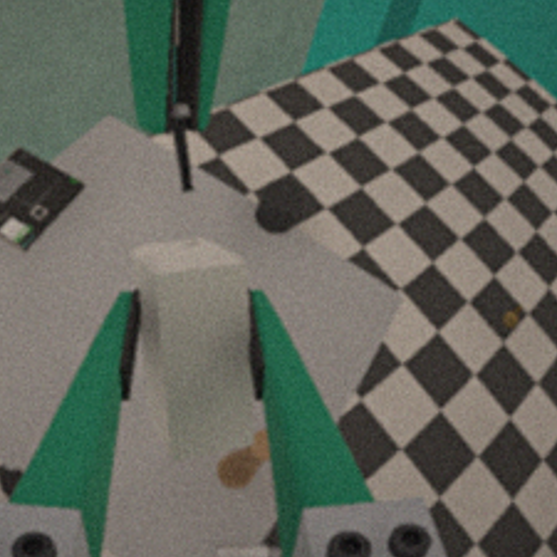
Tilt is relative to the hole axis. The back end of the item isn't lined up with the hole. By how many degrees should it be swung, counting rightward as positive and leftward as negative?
+4.0°
